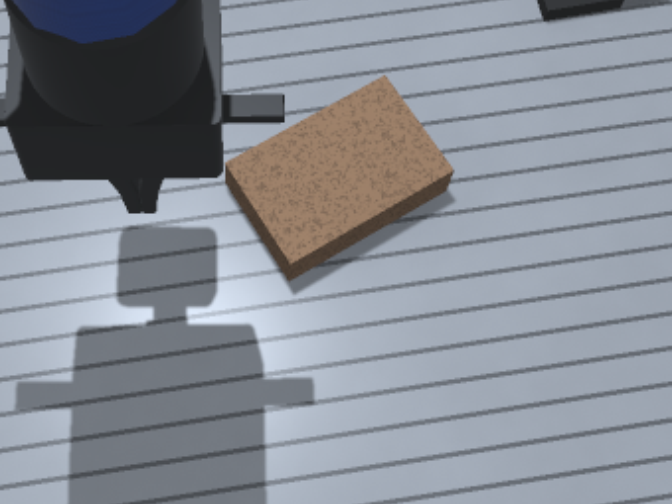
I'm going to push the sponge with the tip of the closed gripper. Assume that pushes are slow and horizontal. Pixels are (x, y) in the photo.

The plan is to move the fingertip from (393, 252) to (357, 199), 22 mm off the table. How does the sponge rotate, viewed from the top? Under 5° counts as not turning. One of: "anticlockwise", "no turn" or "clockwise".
no turn
